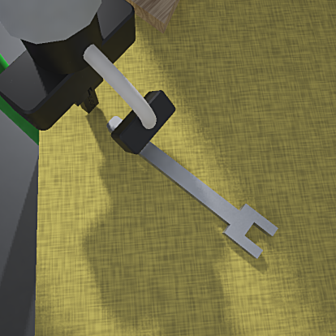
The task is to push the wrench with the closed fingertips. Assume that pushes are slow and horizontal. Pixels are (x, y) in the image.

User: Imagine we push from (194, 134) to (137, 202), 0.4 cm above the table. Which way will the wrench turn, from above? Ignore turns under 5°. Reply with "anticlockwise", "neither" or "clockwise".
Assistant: anticlockwise
